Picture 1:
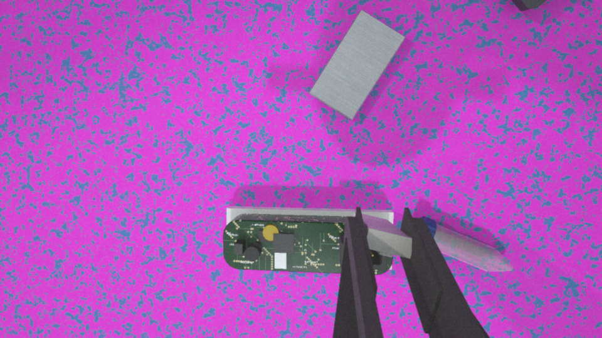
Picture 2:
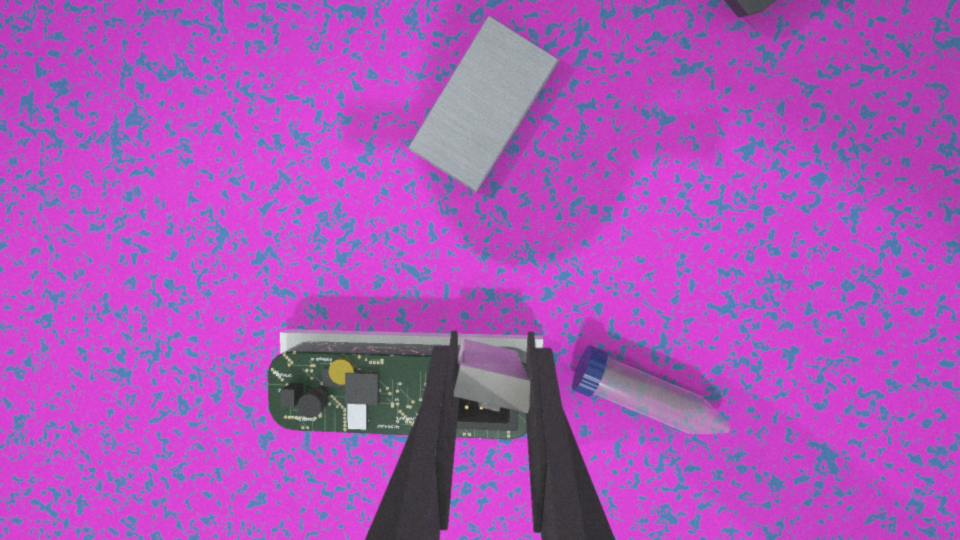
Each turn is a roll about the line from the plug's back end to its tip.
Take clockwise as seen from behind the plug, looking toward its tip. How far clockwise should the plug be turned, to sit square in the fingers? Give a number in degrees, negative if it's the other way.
-13

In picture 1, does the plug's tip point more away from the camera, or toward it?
away
